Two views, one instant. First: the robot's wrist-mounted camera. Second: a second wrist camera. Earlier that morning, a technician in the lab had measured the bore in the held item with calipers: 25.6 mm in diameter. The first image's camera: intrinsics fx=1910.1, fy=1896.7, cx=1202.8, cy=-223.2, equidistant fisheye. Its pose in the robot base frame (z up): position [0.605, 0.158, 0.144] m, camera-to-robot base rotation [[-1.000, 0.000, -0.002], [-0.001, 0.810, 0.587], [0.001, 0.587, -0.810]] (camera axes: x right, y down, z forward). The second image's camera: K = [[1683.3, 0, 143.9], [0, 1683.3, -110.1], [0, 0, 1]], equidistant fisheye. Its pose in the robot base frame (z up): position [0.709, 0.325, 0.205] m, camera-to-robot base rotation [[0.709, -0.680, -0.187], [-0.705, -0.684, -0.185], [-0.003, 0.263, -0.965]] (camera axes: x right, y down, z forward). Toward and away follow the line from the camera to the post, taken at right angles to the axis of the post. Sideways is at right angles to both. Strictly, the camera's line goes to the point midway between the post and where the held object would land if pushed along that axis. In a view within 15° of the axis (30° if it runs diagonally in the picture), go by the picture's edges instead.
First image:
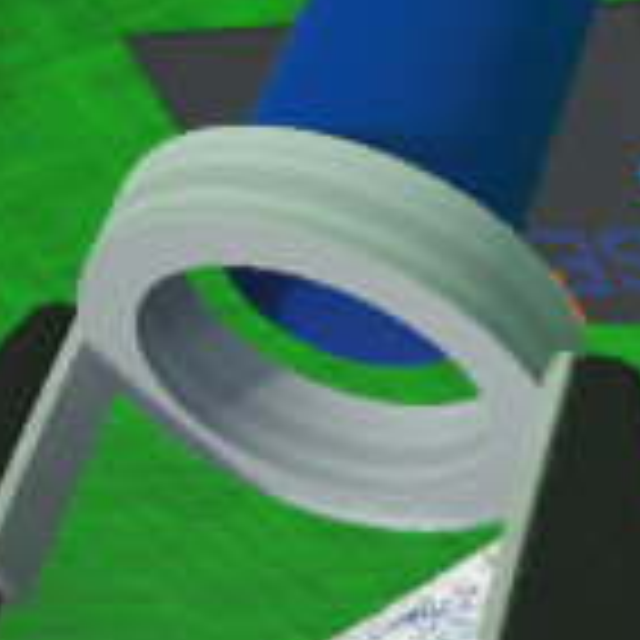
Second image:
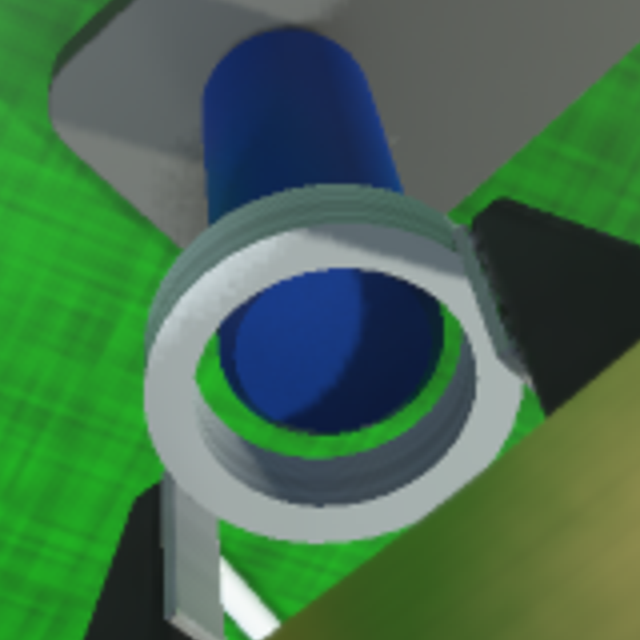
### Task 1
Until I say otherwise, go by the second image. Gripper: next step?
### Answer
It's lined up and straight, so guide it straight on.
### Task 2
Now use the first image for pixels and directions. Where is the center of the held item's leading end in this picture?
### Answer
(347, 295)
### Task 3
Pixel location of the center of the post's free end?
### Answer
(343, 285)
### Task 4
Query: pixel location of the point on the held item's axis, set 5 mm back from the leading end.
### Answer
(326, 352)
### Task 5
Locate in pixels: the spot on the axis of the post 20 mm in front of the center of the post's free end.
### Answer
(254, 528)
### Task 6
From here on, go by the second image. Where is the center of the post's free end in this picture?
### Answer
(333, 350)
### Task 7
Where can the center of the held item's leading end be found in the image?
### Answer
(326, 346)
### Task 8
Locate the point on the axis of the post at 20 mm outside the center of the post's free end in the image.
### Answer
(356, 471)
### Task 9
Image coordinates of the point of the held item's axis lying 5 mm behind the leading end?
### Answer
(332, 374)
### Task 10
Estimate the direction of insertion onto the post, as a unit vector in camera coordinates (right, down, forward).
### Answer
[0.00, -0.26, 0.96]
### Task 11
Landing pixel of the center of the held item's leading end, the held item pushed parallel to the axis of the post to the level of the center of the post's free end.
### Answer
(326, 345)
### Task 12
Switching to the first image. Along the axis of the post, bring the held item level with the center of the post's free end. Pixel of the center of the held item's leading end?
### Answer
(348, 293)
